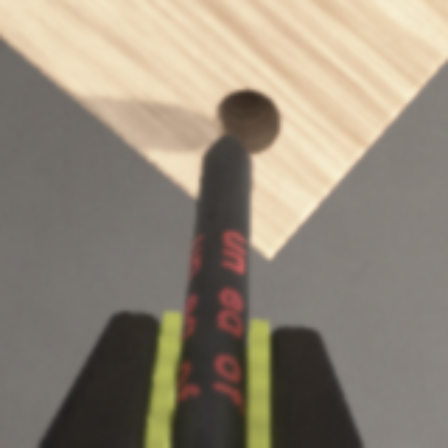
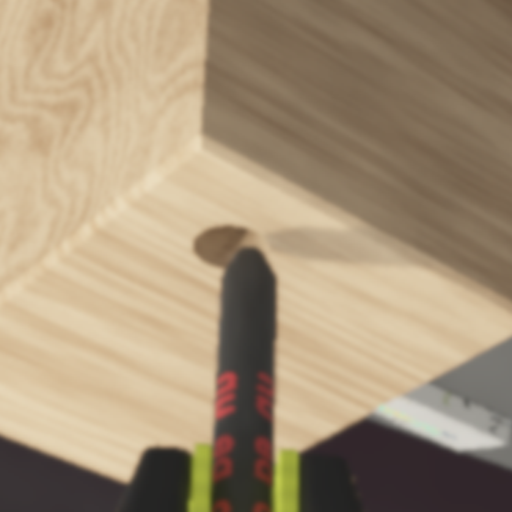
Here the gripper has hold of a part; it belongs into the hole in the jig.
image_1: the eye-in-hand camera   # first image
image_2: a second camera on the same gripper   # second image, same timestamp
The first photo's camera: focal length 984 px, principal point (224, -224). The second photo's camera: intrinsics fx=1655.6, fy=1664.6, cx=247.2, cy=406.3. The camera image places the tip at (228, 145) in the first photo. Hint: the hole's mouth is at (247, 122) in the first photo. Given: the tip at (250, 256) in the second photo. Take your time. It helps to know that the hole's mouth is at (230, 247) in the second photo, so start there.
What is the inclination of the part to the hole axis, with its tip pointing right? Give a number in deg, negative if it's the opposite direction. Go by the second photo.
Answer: 0
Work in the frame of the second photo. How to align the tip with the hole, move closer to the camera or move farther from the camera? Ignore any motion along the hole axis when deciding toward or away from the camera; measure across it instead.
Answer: Farther
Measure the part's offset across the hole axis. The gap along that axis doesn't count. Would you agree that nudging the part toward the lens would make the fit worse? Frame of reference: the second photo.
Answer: Yes
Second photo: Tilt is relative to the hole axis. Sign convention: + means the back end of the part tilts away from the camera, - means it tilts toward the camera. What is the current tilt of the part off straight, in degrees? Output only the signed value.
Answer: -10
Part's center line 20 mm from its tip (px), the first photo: (217, 298)
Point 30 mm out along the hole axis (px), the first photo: (240, 301)
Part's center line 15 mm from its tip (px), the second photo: (245, 388)
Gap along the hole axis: 2.0 mm
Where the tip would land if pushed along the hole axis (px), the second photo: (250, 237)
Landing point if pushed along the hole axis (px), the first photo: (229, 136)
